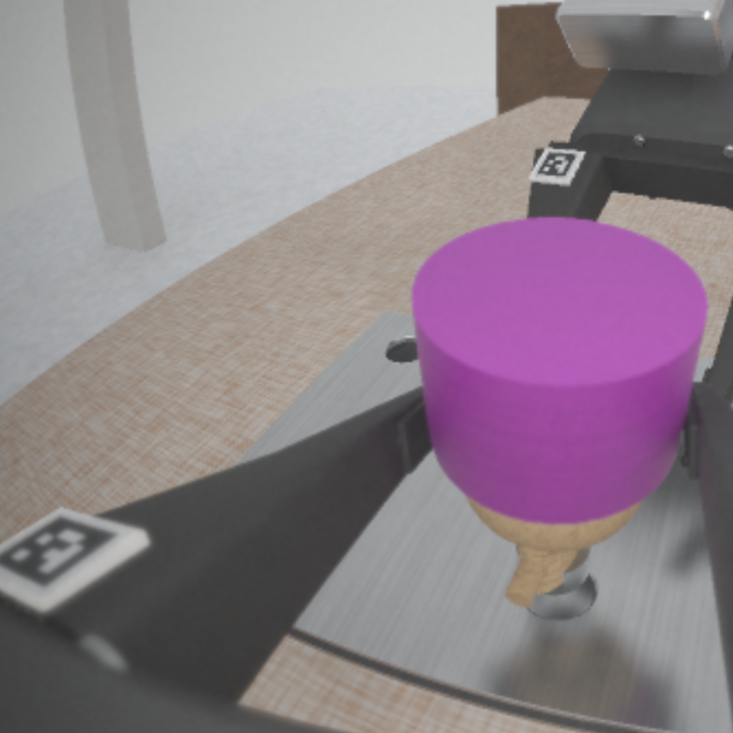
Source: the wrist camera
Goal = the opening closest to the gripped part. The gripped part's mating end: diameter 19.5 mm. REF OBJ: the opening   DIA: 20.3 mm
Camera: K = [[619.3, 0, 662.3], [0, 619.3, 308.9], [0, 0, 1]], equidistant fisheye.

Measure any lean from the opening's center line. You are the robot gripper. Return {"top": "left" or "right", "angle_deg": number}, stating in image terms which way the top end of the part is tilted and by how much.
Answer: {"top": "right", "angle_deg": 3}
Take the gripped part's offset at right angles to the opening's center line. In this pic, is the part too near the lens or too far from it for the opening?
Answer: Too far
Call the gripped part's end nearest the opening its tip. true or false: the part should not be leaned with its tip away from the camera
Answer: true
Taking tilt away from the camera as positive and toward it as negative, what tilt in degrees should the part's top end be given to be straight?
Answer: +6°
